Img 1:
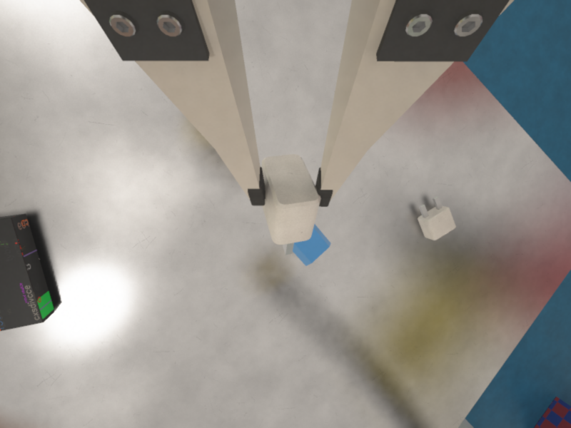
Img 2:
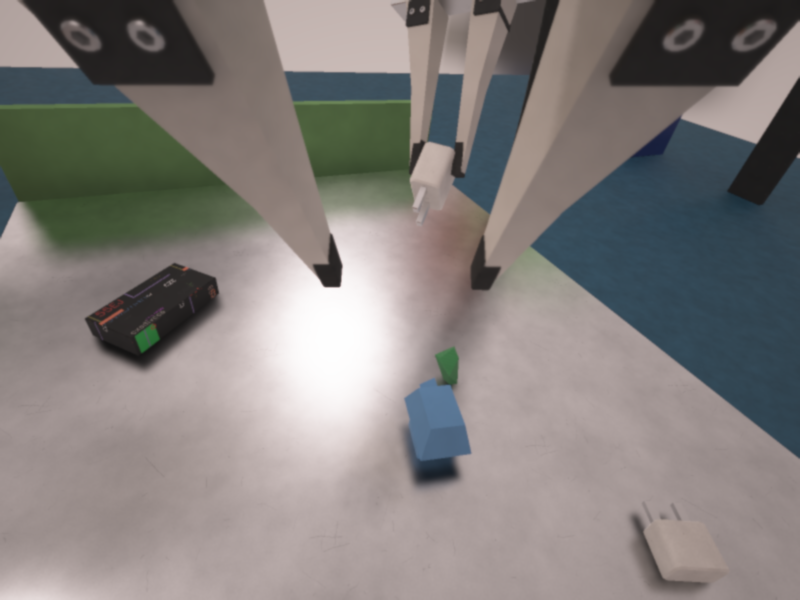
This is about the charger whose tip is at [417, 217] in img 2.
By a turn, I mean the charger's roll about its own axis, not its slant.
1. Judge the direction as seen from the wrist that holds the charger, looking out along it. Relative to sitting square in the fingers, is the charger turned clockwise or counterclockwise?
Counterclockwise
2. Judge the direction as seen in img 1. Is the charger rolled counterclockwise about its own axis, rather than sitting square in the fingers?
Yes
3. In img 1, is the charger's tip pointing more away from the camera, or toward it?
Away
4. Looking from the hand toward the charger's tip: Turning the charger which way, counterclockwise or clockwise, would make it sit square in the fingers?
Clockwise
